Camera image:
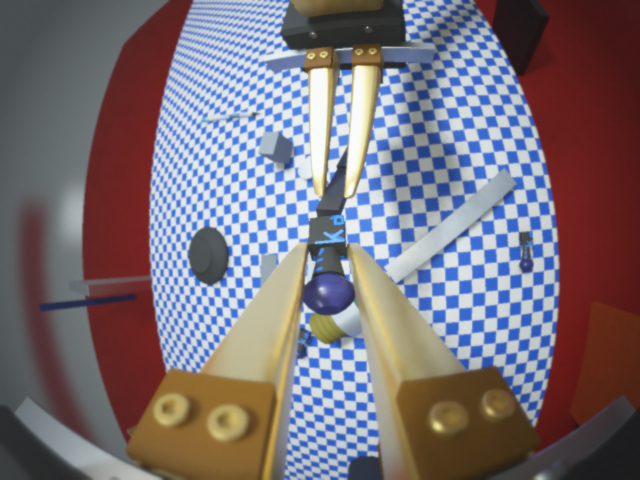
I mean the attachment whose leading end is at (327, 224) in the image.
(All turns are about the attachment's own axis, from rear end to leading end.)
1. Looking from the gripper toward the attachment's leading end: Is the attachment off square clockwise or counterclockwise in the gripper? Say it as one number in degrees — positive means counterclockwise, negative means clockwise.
8
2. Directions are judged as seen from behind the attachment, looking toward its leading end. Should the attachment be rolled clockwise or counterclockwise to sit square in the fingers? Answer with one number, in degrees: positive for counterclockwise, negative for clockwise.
-8
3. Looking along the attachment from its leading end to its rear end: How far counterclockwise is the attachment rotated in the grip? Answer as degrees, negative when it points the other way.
-8
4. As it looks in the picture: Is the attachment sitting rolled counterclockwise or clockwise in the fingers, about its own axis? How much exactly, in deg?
Counterclockwise, 8°
